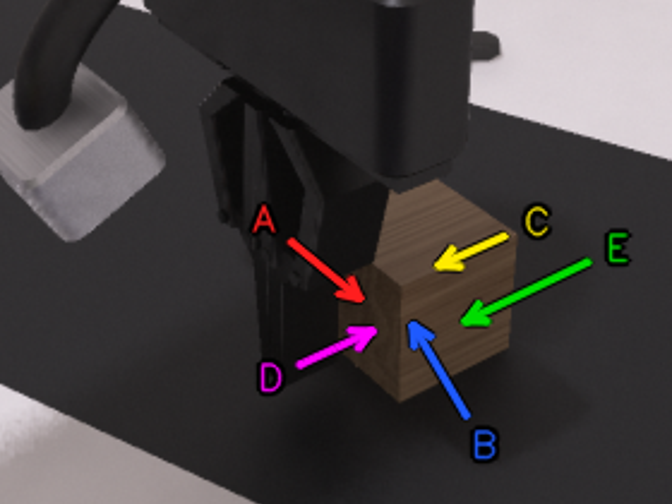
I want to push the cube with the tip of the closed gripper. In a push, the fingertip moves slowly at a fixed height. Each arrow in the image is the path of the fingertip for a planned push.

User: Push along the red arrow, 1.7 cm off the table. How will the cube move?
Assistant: It slides, and turns counterclockwise by about 10° (seen from above).
